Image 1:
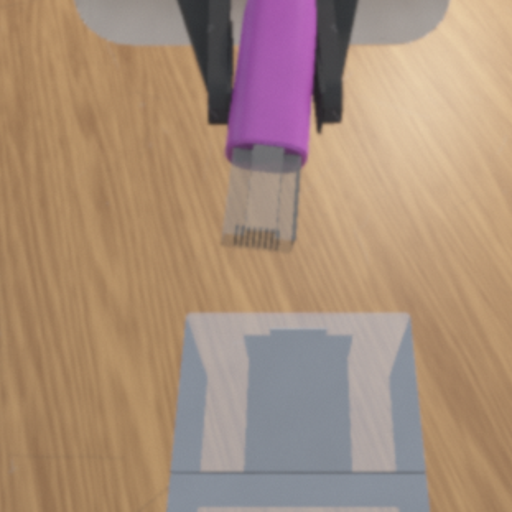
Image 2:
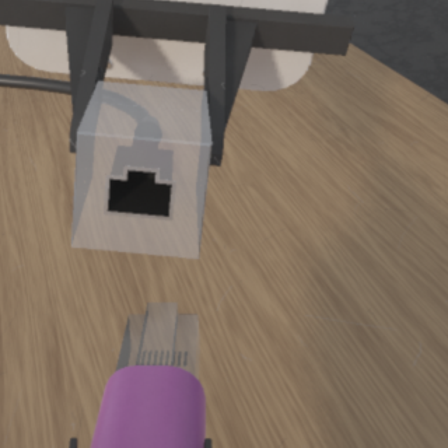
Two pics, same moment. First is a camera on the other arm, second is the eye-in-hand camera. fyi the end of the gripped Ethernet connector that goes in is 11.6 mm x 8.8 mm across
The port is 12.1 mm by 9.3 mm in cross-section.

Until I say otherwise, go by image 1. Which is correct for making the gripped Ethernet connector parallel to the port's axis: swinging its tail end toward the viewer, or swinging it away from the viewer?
away

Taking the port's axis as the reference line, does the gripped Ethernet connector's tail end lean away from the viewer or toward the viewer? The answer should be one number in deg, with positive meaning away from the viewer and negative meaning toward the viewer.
-5

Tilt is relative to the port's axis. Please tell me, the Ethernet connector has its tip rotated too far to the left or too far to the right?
Too far to the left.

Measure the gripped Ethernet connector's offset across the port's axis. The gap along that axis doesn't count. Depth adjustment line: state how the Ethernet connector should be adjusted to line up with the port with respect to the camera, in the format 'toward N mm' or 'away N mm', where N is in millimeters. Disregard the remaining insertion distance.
toward 13.2 mm

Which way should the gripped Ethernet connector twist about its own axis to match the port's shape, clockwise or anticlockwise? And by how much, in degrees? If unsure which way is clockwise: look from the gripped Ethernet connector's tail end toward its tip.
8° clockwise

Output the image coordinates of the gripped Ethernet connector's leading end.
(257, 243)

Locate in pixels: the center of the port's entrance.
(298, 346)

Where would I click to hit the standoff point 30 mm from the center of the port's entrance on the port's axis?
(298, 146)

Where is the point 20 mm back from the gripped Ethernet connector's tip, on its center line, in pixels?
(268, 133)

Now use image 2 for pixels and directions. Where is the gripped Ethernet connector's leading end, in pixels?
(164, 331)

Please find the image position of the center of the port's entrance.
(139, 197)

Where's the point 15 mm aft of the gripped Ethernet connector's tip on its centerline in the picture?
(155, 399)

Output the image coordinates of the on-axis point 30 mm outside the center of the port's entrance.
(125, 302)

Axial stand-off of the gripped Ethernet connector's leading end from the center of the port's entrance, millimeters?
19.8 mm

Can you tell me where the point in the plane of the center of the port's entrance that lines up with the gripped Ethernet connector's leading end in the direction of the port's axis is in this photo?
(167, 259)

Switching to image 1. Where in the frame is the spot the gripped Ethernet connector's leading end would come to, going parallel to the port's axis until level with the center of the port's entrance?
(252, 375)

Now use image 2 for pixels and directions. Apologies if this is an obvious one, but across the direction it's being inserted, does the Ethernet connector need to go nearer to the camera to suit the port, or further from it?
nearer
